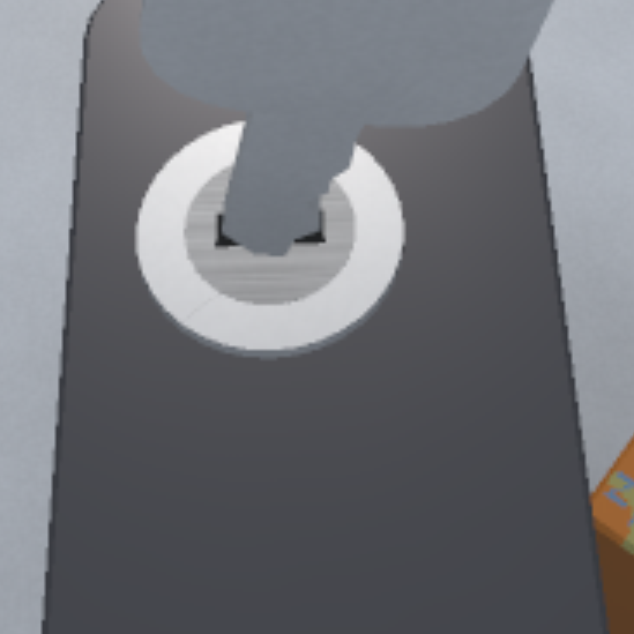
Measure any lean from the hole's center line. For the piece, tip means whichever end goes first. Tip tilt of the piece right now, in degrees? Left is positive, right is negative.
+10.7°

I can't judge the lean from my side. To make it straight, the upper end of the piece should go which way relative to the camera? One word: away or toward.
away

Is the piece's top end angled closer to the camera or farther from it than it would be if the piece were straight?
It's angled closer to the camera.

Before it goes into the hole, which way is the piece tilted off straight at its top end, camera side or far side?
Camera side

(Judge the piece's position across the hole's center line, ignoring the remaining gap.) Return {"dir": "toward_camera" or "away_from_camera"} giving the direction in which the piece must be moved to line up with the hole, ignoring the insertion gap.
{"dir": "away_from_camera"}
